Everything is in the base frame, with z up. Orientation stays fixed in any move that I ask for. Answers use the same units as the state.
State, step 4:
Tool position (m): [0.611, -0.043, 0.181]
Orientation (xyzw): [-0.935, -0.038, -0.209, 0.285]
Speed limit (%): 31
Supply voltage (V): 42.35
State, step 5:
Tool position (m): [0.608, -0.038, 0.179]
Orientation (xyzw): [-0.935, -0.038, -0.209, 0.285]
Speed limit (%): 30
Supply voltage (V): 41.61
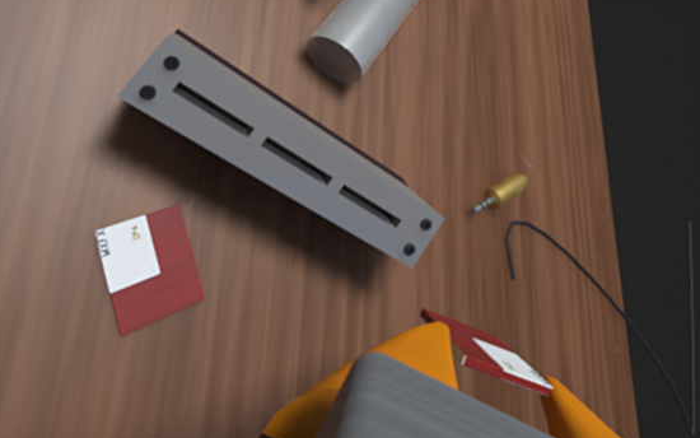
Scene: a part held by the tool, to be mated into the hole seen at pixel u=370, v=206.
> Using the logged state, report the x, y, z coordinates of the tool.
[0.608, -0.038, 0.179]
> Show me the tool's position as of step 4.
[0.611, -0.043, 0.181]
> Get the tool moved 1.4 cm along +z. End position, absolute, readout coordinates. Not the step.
[0.608, -0.038, 0.193]
